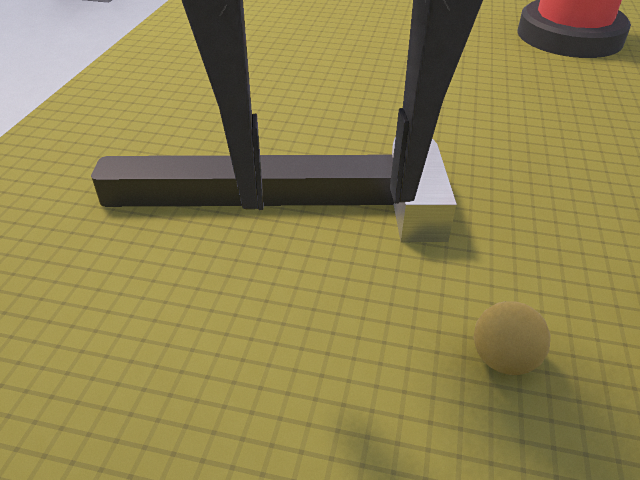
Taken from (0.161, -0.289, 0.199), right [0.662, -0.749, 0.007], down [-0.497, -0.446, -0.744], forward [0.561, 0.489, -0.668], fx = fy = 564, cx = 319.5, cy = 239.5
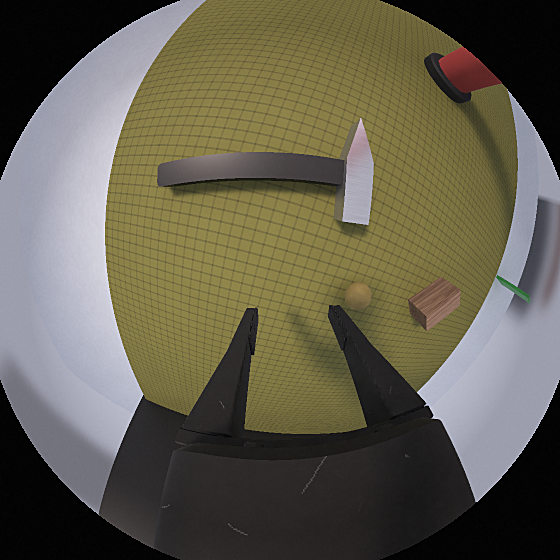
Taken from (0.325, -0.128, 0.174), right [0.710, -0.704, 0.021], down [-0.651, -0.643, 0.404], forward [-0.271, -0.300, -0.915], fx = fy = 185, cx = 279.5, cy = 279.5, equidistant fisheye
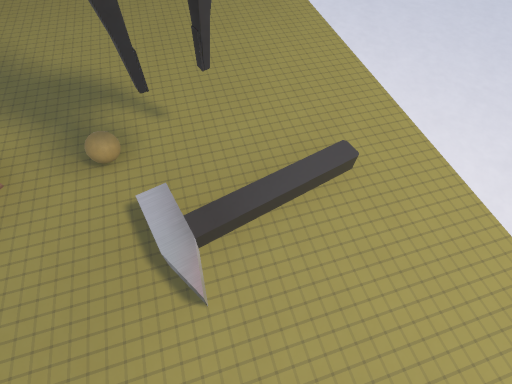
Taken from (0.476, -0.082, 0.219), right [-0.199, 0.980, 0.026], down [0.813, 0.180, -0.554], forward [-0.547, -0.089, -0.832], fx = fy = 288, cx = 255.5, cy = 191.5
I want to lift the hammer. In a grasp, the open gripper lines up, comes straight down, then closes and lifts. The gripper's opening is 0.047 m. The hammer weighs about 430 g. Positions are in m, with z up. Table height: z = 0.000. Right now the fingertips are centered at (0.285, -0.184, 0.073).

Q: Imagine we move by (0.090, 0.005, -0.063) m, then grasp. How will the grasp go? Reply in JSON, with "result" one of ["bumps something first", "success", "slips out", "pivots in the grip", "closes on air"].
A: {"result": "success"}
